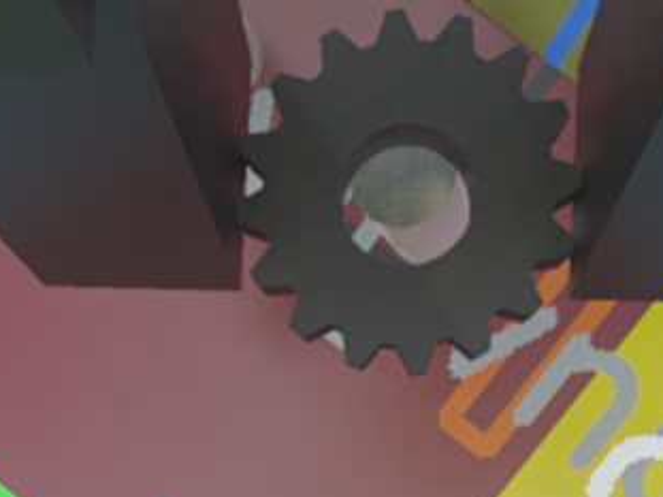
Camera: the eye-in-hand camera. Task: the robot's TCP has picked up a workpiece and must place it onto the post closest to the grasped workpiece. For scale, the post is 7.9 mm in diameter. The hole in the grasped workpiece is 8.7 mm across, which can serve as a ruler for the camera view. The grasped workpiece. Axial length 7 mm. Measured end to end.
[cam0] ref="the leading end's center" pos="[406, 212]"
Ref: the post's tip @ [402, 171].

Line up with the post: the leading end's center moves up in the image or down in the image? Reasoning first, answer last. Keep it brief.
Leading end at [406, 212], post at [402, 171]
Gap along the axis ≈ 4.9 mm
Pushed straight on, it lands at [412, 222]
Its miss has a component of 51.0 px down in the image
Scale that way ≈ 14.35 px/mm
Offset = 51.0 / 14.35 = 3.6 mm
Answer: Up
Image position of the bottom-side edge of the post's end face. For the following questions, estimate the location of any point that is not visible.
[401, 227]
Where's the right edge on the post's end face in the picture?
[456, 169]
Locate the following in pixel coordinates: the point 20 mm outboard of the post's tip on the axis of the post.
[368, 108]
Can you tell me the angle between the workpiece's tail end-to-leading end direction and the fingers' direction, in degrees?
10
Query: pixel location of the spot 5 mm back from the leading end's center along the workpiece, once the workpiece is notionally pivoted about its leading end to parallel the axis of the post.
[398, 200]
